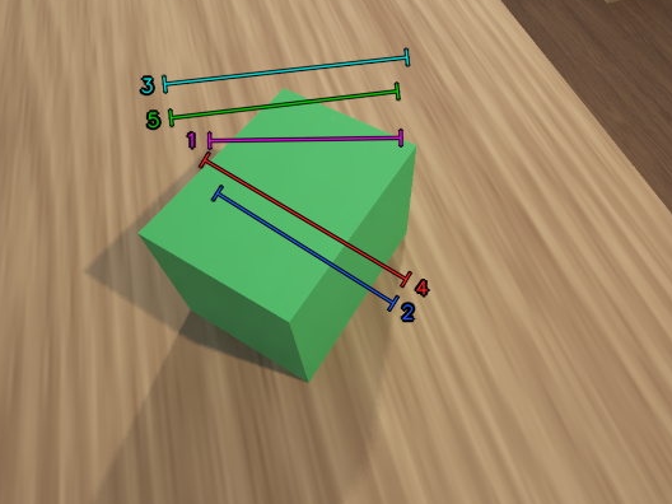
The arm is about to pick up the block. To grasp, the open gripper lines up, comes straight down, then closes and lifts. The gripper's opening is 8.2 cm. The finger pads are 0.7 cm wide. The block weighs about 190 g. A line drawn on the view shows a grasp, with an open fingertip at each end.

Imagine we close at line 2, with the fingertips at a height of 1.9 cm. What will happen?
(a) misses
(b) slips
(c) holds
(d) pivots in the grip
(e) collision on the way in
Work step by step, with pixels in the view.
Open fingertips: [217, 193] and [393, 303]
Way in: clear.
The fingers overlap it by 3.5 cm from their tips.
Width at the pads: 5.4 cm
Once gripped, the pads press on it head-on.
Weight: about 190 g
Center of mass: [295, 233], 0.1 cm horizontally from the middle of where it's gripped
The pads can hold that.
Answer: c
